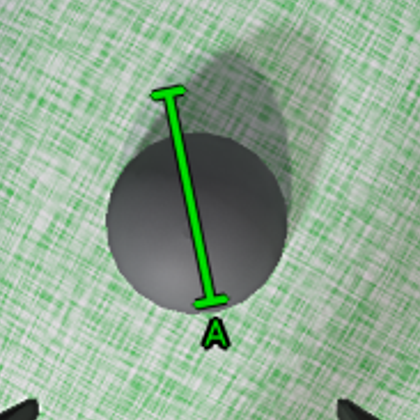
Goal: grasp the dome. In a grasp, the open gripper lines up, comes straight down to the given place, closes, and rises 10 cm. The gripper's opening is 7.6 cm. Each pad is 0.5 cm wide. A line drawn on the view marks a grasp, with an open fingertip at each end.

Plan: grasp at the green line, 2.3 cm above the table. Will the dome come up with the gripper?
No.
